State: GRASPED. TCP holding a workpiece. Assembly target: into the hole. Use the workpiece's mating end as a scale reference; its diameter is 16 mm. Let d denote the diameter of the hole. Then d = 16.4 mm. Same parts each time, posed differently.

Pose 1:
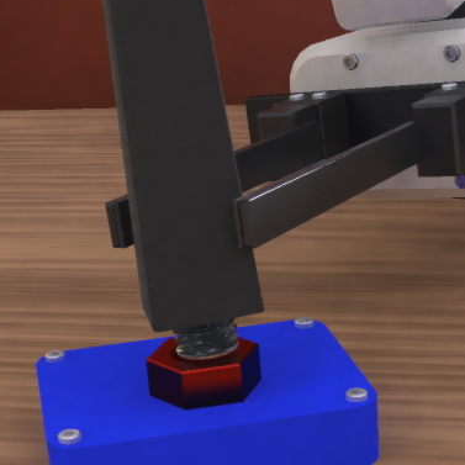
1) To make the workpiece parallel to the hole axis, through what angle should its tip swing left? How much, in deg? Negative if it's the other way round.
4
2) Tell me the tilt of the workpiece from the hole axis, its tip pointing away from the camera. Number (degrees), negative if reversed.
-4
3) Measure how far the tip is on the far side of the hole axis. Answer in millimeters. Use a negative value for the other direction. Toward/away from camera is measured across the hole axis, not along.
-2.3

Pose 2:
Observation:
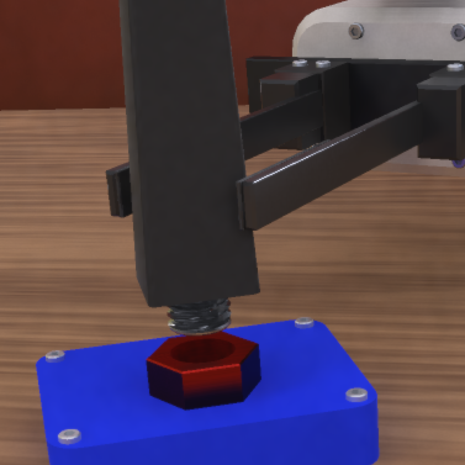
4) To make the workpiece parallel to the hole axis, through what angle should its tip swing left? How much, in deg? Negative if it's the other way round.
0
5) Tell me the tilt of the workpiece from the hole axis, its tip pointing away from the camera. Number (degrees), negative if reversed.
0
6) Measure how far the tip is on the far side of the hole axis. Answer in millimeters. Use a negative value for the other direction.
-0.1

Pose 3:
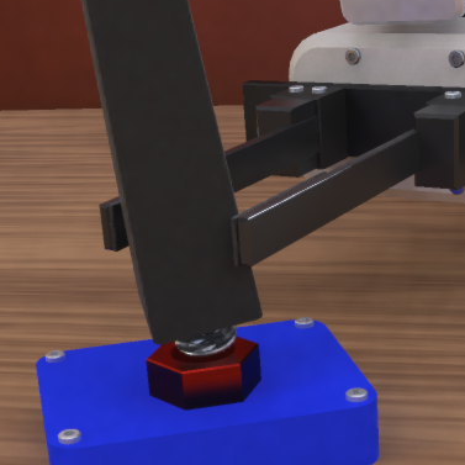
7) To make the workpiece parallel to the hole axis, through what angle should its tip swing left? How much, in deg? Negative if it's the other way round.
6
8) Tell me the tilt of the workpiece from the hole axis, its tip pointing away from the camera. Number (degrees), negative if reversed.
13
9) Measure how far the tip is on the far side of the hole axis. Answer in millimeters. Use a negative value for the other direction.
1.4

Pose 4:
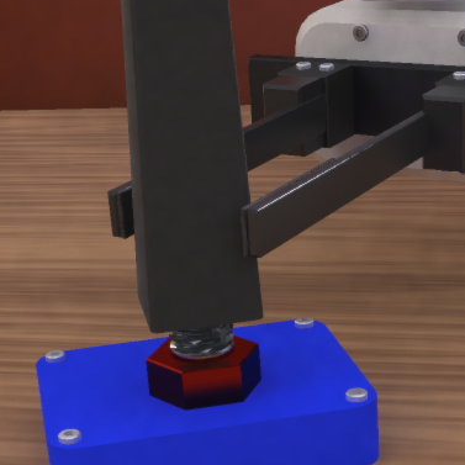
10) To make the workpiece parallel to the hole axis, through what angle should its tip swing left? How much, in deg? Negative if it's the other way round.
0
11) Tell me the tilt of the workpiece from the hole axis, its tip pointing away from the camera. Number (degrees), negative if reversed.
2
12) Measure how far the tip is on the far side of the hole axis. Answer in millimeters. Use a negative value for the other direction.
-4.9

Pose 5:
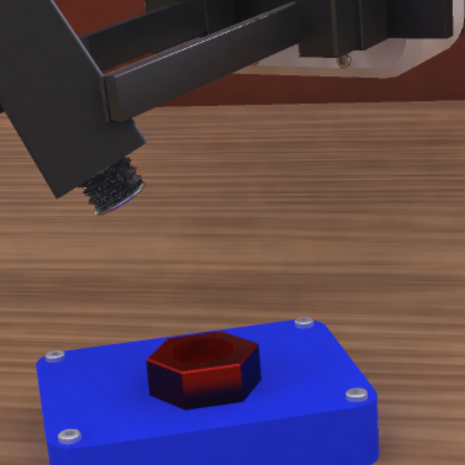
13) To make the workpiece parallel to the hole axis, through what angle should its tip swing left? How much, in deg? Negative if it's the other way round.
26
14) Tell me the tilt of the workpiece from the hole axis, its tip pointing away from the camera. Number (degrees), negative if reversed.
-3
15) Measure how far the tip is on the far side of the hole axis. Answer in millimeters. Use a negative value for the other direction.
30.3
